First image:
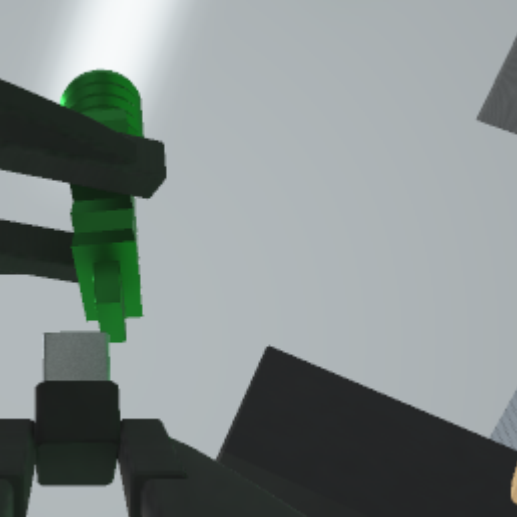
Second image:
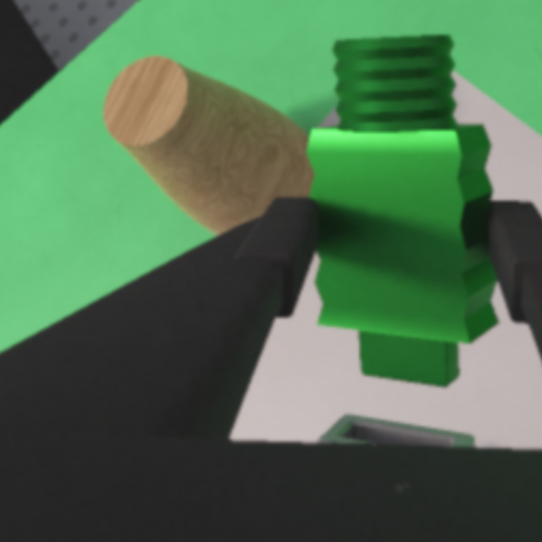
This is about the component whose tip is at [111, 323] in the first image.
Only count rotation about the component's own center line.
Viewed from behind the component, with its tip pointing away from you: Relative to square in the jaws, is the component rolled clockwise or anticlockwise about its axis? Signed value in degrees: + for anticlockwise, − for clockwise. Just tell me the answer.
-28
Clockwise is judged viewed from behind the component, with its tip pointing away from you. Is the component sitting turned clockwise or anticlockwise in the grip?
clockwise
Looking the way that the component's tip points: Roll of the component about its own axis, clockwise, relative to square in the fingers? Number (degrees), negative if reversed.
28
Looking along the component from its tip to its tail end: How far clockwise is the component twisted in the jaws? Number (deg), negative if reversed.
-28
